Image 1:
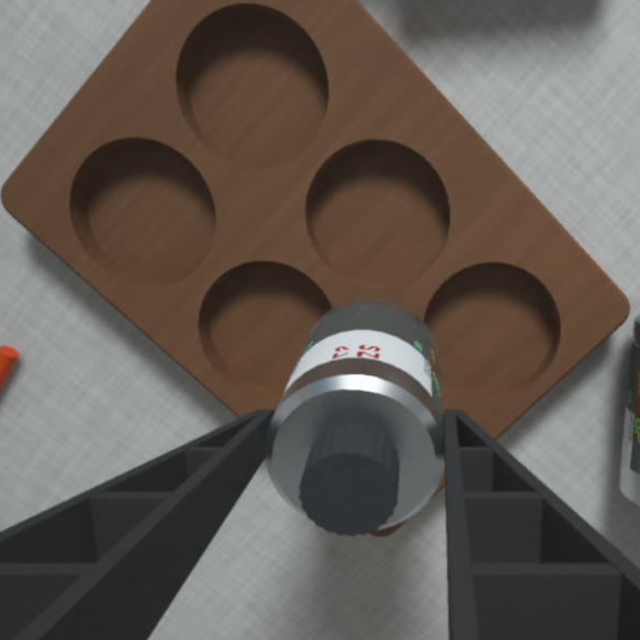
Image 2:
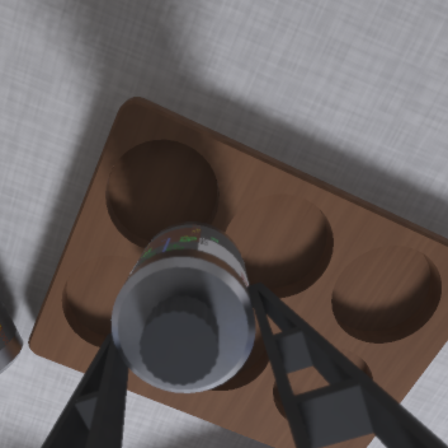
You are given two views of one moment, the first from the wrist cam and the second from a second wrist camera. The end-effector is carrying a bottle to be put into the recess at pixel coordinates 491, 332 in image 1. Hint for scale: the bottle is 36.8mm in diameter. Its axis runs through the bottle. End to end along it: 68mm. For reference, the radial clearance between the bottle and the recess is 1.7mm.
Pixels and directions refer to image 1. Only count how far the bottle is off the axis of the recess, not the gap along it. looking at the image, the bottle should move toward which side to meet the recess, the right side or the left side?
the right side

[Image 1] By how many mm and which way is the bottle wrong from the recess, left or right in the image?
33.7 mm left

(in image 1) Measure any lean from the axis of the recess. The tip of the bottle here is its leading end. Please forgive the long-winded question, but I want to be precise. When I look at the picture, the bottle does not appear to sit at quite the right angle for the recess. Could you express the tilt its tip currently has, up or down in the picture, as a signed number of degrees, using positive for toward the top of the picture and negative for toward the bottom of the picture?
+8°

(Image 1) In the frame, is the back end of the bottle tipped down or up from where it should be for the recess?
down

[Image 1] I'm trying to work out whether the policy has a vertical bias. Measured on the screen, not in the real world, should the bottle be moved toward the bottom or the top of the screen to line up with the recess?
Top

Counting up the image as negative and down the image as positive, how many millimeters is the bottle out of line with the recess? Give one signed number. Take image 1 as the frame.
+5.7 mm
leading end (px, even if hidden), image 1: (372,359)
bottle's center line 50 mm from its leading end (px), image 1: (356,447)
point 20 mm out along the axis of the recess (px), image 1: (497,346)
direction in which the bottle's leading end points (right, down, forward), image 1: [-0.02, -0.41, 0.91]
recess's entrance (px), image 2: (113,304)
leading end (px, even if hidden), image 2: (191,272)
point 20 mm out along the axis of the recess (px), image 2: (107,329)
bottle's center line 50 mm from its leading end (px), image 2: (183,321)
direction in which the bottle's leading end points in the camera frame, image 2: [0.11, -0.26, 0.96]
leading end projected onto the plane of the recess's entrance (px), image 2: (191,262)
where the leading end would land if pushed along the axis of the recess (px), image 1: (375,351)

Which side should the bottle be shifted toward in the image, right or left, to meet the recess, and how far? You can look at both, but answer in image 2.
Left, 27.1 mm

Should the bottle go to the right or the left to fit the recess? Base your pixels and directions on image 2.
It should go to the left.
